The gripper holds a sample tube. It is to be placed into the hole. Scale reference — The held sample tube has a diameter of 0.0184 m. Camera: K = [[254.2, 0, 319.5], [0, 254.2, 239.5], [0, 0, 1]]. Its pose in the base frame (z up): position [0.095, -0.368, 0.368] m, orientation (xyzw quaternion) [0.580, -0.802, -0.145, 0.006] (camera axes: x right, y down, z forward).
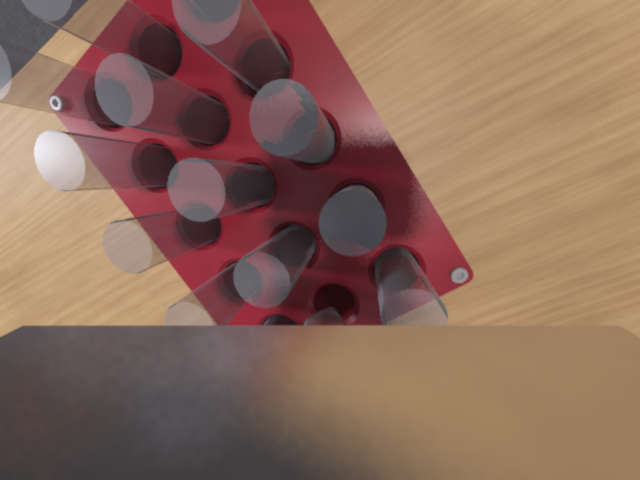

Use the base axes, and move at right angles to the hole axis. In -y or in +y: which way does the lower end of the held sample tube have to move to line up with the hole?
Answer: -y
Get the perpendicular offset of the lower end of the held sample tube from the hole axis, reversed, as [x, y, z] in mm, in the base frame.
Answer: [0.2, -0.9, 0.0]
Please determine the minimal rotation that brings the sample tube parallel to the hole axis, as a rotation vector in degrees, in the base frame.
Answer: [0, 0, 0]
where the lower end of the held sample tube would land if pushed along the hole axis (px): (331, 306)
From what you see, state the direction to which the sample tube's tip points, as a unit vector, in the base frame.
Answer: [0.00, 0.00, -1.00]
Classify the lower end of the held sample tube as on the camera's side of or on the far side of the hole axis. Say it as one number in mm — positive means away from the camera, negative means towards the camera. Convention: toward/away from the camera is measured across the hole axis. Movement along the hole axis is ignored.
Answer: +1
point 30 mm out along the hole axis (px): (324, 346)
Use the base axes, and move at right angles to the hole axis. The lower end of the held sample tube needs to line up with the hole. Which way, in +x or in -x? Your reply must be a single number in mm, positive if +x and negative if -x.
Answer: 0
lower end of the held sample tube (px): (330, 311)
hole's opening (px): (333, 305)
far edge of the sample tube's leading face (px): (329, 316)
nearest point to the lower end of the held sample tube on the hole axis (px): (332, 310)
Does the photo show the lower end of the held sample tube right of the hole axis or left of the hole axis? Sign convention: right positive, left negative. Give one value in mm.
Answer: -1
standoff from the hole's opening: 5 mm
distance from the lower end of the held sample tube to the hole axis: 1 mm
